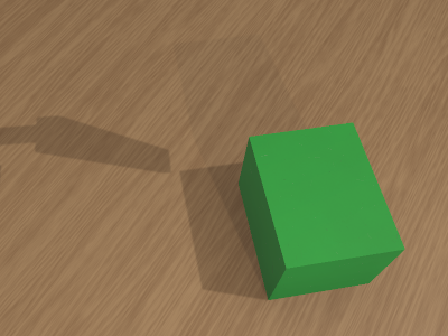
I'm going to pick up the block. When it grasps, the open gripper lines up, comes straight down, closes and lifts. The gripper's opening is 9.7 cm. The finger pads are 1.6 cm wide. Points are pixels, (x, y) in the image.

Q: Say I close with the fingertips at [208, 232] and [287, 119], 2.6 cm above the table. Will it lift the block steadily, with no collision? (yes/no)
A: no
